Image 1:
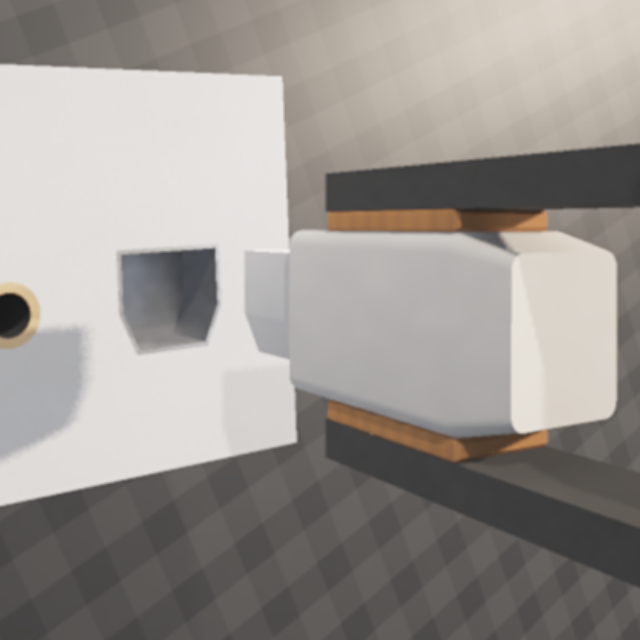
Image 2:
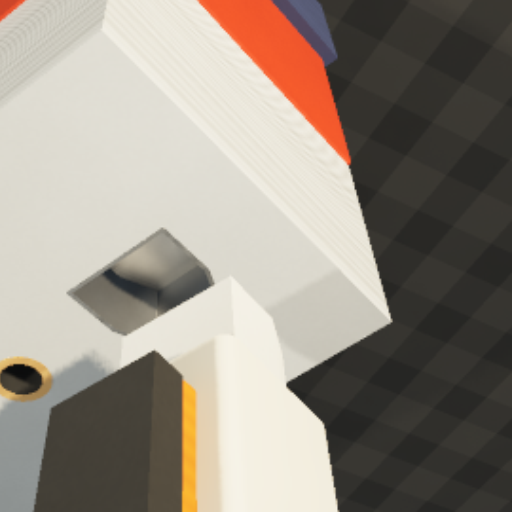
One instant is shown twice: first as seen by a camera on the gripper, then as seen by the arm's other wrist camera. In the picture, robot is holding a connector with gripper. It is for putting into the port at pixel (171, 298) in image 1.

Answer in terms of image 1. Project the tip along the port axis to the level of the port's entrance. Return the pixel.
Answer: [228, 290]
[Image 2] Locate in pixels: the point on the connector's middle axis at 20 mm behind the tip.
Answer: [215, 481]
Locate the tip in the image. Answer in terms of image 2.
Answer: [211, 340]
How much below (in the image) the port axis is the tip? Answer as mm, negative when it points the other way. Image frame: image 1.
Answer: -3
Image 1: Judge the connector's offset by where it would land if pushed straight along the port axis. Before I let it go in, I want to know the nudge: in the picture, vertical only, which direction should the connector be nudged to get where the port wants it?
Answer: Down
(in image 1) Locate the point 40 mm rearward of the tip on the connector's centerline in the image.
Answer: [545, 335]
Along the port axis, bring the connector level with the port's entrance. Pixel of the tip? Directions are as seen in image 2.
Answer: [208, 254]
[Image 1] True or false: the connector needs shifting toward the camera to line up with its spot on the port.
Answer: True
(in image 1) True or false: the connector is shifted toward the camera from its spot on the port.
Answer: False
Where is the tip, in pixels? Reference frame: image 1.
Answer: [290, 299]
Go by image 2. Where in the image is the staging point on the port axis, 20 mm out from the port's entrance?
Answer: [146, 405]
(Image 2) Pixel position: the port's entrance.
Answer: [152, 294]
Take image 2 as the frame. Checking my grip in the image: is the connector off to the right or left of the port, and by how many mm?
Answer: Right, 8 mm
